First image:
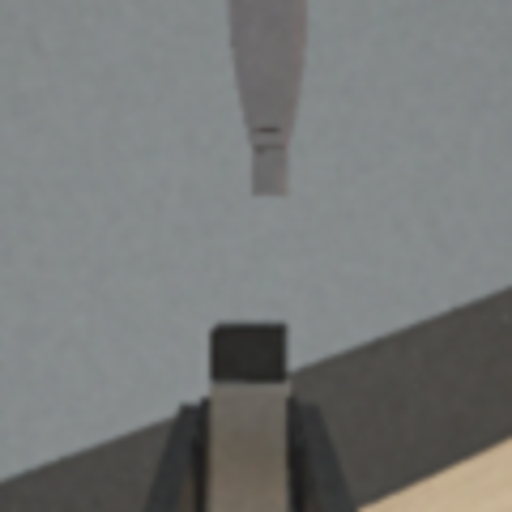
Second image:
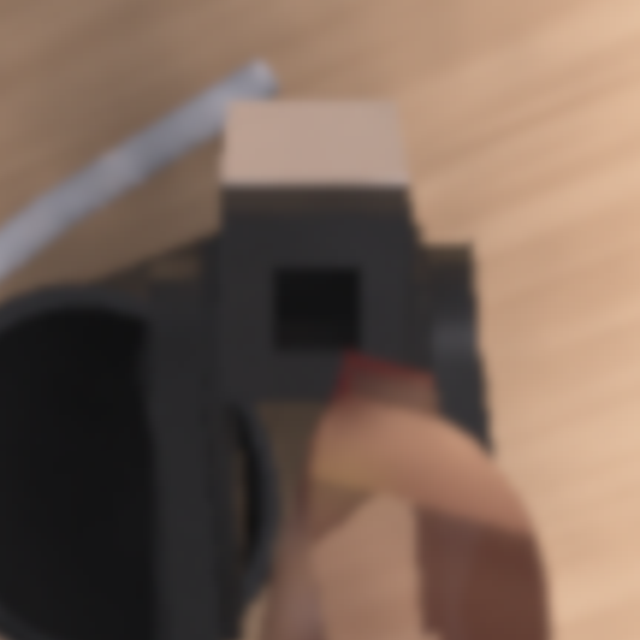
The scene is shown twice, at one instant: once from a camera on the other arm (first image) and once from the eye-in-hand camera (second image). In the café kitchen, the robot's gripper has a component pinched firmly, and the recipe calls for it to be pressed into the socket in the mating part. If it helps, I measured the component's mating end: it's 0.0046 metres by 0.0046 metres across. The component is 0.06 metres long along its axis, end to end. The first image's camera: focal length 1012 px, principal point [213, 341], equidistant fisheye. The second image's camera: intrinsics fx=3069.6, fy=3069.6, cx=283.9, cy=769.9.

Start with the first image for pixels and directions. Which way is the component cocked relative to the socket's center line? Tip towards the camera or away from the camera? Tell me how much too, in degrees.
0 degrees

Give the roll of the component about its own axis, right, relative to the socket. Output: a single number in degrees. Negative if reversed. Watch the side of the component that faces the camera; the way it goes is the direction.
-15

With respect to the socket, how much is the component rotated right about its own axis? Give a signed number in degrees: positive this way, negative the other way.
-15

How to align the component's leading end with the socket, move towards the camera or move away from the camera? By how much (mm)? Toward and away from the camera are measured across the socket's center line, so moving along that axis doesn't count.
0 mm
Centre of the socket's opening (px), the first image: [250, 325]
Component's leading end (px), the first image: [269, 195]
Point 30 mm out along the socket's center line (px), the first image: [250, 131]
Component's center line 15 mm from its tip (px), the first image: [269, 99]
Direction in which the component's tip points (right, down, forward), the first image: [0.00, 1.00, 0.08]
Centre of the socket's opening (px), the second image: [316, 309]
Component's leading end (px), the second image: [377, 404]
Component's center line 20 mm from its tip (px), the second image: [389, 523]
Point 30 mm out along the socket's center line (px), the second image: [322, 461]
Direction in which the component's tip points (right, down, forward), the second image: [0.00, -0.39, 0.92]
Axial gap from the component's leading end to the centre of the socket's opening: 20 mm
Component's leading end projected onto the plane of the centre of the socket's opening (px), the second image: [367, 309]
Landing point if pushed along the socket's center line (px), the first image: [269, 325]
